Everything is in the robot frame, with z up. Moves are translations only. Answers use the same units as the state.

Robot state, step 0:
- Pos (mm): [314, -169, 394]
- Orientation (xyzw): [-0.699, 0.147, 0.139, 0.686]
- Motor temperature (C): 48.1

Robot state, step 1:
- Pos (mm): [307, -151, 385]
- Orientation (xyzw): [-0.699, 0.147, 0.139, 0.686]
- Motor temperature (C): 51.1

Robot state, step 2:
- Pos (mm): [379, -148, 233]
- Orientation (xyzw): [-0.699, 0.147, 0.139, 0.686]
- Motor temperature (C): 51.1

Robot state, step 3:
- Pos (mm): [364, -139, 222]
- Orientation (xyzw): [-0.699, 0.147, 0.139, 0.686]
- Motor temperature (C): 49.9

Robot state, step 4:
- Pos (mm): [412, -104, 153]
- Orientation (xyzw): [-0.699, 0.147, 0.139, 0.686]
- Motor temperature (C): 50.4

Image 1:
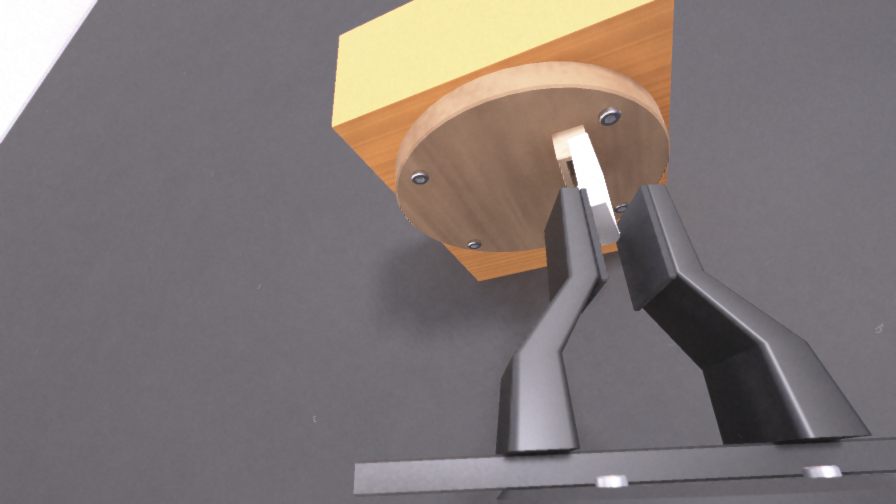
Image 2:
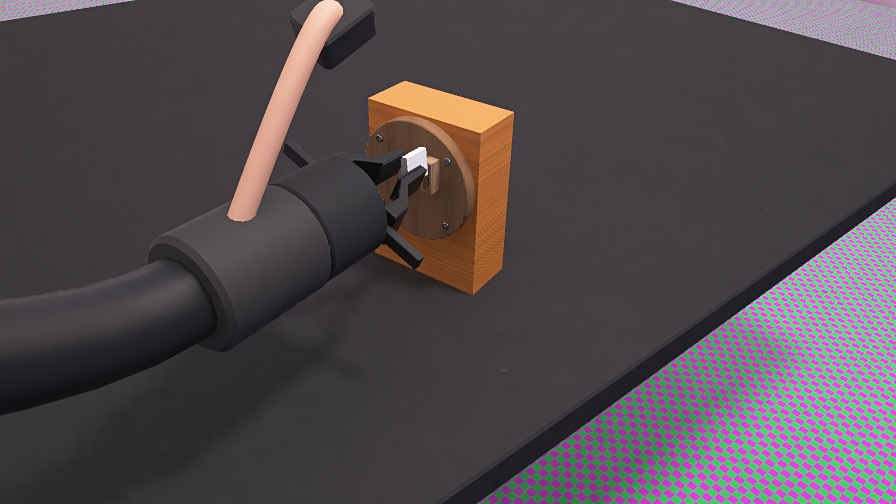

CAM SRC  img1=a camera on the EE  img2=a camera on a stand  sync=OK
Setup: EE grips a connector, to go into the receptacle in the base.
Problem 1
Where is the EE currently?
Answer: [412, -104, 153]
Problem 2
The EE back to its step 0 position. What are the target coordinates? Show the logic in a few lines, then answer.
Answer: Now at [412, -104, 153]
Move by [-98, -65, 241]
x: 412 - 98 = 314
y: -104 - 65 = -169
z: 153 + 241 = 394
Final answer: [314, -169, 394]
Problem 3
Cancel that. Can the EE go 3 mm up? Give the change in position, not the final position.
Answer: [0, 0, 3]
